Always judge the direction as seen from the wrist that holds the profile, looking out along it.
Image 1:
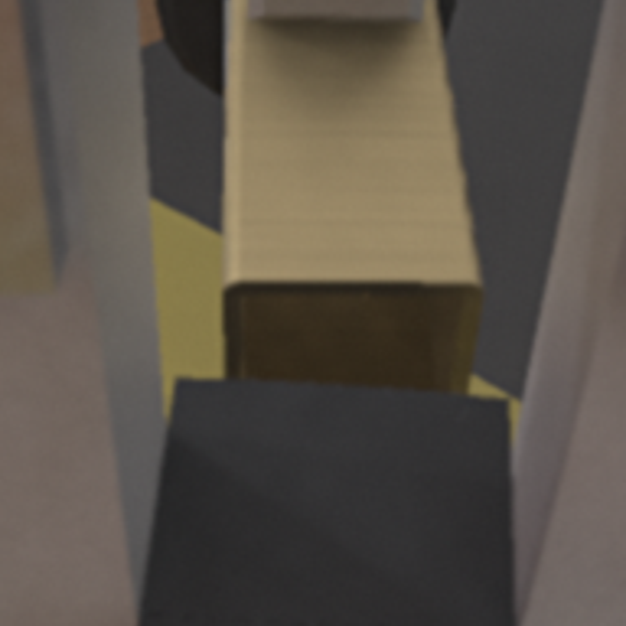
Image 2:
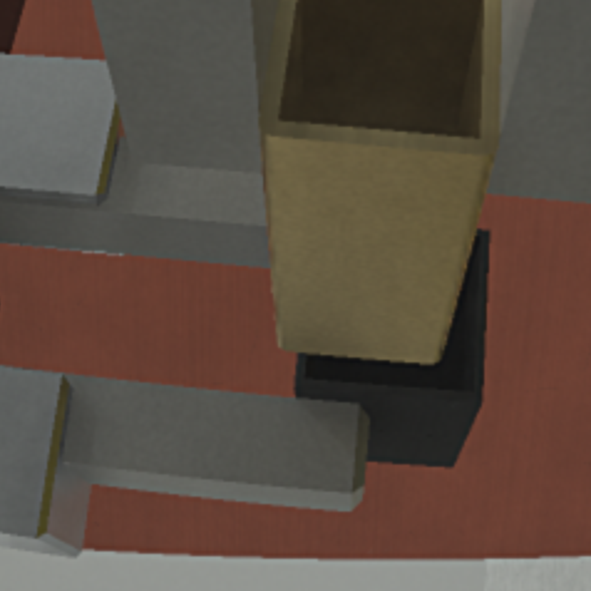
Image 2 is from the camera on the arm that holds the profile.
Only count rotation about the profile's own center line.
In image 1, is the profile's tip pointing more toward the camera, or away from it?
toward
